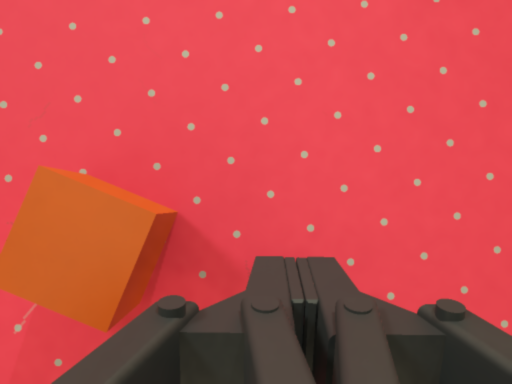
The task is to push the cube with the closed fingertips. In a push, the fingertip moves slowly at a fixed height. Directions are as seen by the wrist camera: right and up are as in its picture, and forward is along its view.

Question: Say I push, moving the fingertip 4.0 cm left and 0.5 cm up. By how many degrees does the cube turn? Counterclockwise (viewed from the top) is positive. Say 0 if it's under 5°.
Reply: -19

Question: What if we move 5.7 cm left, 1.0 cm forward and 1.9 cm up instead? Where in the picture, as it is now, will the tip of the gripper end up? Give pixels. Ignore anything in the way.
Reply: (63, 213)

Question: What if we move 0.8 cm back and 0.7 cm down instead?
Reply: (296, 342)
